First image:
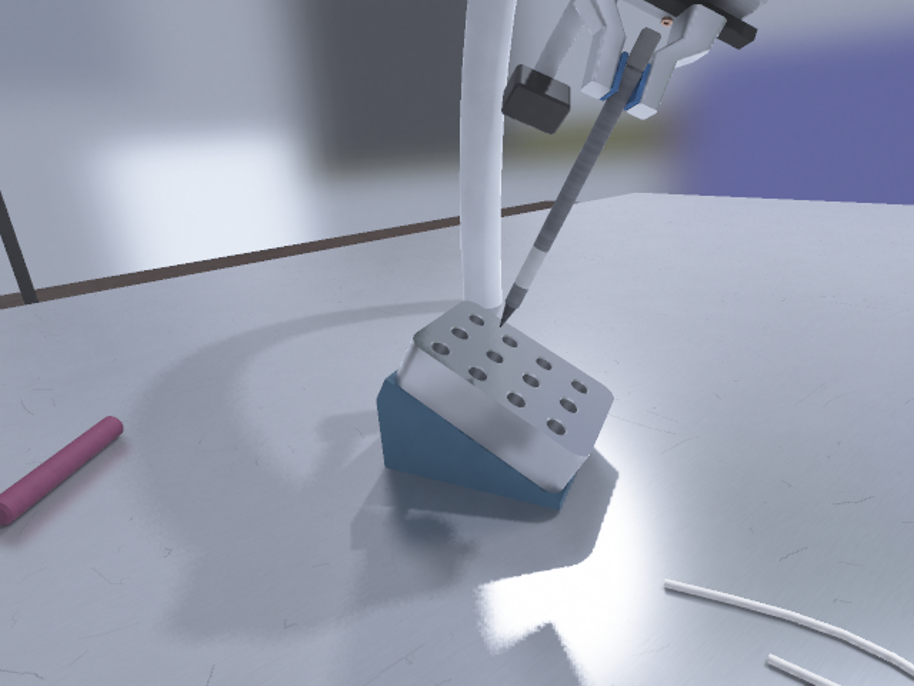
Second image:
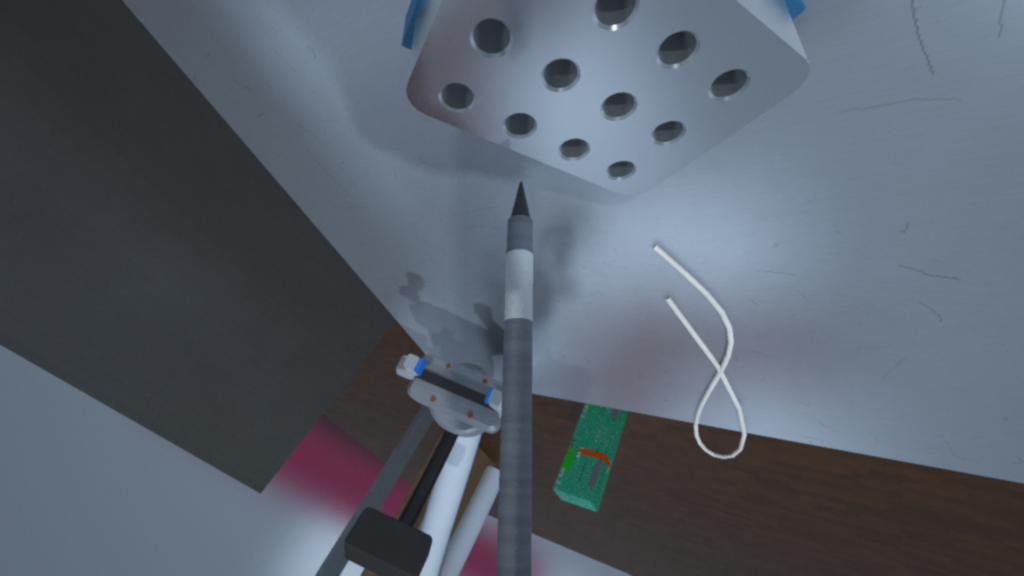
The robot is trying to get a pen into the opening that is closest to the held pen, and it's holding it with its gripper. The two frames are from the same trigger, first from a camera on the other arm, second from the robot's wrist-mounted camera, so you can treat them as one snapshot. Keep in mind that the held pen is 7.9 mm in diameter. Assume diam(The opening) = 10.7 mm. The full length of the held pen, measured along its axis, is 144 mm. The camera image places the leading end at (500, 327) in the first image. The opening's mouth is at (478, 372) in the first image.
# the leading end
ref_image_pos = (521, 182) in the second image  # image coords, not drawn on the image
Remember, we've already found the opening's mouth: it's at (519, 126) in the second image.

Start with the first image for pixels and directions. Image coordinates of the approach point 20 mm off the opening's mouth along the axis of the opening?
(494, 344)

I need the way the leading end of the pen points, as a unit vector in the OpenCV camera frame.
[-0.35, 0.78, 0.52]

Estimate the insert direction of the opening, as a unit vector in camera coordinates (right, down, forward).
[-0.37, 0.77, 0.51]

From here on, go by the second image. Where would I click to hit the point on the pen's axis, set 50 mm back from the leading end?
(518, 329)

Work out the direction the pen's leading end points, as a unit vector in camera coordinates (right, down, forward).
[0.02, -0.92, 0.39]

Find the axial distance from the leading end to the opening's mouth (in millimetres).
28.4 mm

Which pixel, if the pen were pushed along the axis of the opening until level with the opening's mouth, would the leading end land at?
(520, 116)

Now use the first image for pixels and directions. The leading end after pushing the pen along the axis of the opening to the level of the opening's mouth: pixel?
(477, 367)

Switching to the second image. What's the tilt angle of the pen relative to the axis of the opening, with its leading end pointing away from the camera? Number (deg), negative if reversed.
0.0

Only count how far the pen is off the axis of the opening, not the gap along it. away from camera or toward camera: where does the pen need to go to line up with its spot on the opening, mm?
away from camera, 4.7 mm

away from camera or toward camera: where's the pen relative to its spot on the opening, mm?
toward camera, 4.7 mm
